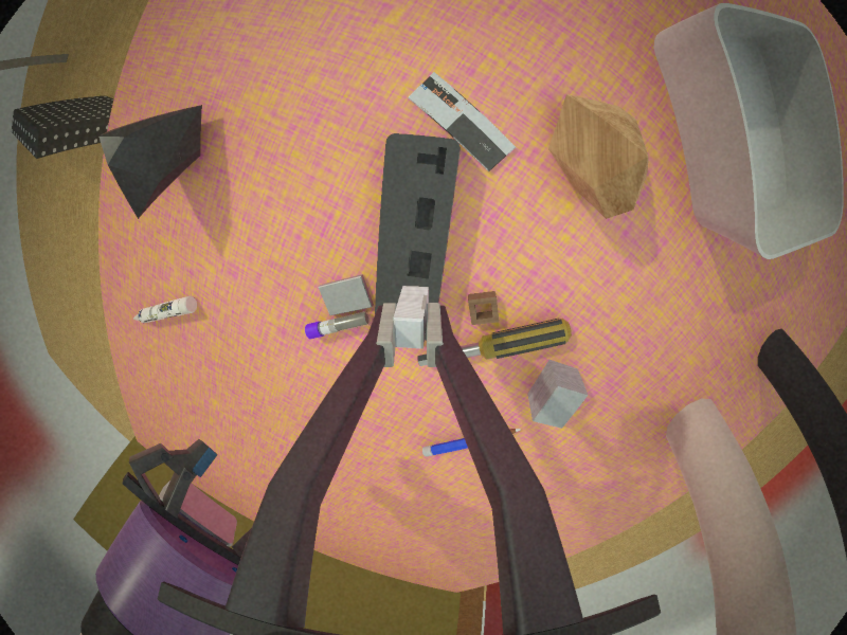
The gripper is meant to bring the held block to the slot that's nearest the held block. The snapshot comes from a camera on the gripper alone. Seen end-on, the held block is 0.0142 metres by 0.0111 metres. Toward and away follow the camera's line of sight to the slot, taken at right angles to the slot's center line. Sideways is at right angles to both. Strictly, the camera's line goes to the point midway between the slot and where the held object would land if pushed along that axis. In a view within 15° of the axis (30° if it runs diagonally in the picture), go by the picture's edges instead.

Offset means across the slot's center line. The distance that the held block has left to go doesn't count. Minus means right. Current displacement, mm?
-4.9 mm

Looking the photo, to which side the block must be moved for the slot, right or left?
Left

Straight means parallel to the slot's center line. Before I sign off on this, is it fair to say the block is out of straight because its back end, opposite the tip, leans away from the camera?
Yes

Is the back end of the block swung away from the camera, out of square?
Yes

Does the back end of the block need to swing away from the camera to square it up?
No

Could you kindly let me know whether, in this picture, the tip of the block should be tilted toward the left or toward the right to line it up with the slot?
The tip should be tilted toward the right.

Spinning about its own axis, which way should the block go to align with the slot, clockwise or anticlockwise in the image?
It should go clockwise.

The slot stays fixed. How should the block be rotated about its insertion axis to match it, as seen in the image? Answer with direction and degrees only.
clockwise 6 degrees

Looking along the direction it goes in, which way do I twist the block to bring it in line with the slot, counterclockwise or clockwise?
Twist it 6° clockwise.
